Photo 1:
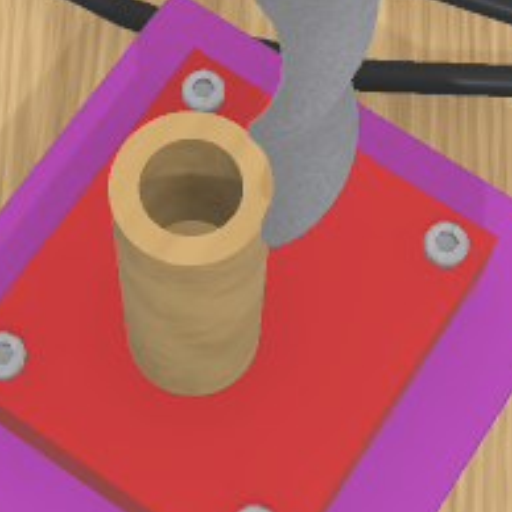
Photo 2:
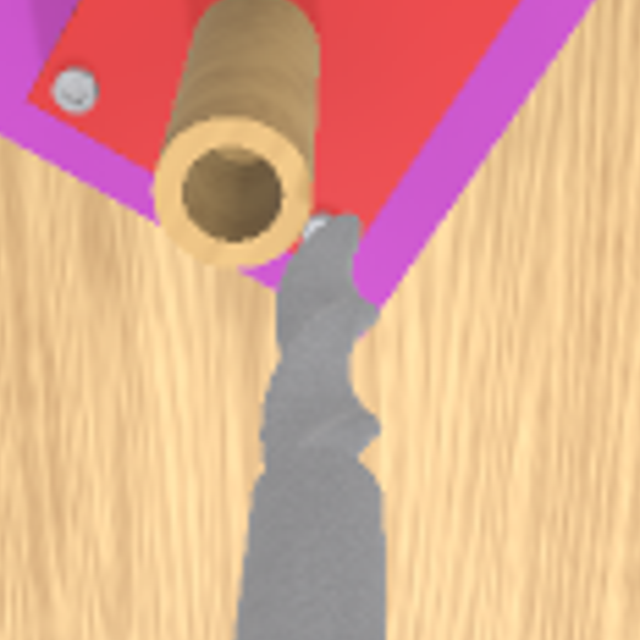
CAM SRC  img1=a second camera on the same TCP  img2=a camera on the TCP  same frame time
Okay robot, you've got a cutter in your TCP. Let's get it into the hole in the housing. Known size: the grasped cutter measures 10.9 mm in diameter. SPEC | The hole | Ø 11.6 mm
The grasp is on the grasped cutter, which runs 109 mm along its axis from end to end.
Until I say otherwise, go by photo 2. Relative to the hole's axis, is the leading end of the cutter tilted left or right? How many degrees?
right, 1°
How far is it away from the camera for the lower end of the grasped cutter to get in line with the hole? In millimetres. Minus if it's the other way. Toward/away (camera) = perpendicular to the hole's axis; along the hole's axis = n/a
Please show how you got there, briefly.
Photo 2: leading end at (330, 254), hole at (232, 194)
Photo 1: leading end at (294, 205), hole at (191, 186)
Let g be the gap along the axis, d the offset away from photo 2's camera, and s the offset to the right in photo 2
s ≈ 11.6 mm
In photo 2 it looks 4.6 mm out along the axis: 0.35 g + 0.93 d - 0.07 s = 4.6
In photo 1 it looks -2.2 mm out along the axis: 0.35 g - 0.92 d - 0.16 s = -2.2
Solving: g = 7.2 mm, d = 3.1 mm
=> -3.1
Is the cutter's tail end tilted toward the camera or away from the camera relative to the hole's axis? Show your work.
If it were straight, the cutter would be seen about 22° from end-on
It's seen about 20° from end-on
Its tail end leans 22 - 20 = 2° toward the camera, so its leading end points away from the camera
=> toward
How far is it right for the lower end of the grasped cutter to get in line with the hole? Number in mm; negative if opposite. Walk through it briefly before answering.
Leading end at (330, 254), hole at (232, 194)
Gap along the axis ≈ 7.2 mm
Pushed straight in, it lands at (330, 230)
Its miss has a component of 101.3 px right
Scale that way ≈ 8.7 px/mm
Offset = 101.3 / 8.7 = 11.6 mm
=> -11.6
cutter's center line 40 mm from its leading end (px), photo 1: (312, 27)
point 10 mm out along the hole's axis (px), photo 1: (190, 153)
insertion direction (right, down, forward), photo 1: [-0.02, 0.43, 0.90]
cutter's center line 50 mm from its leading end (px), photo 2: (320, 447)
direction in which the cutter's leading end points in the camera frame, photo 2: [0.01, -0.45, 0.89]
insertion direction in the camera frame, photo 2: [0.00, -0.50, 0.87]
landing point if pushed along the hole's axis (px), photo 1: (291, 228)
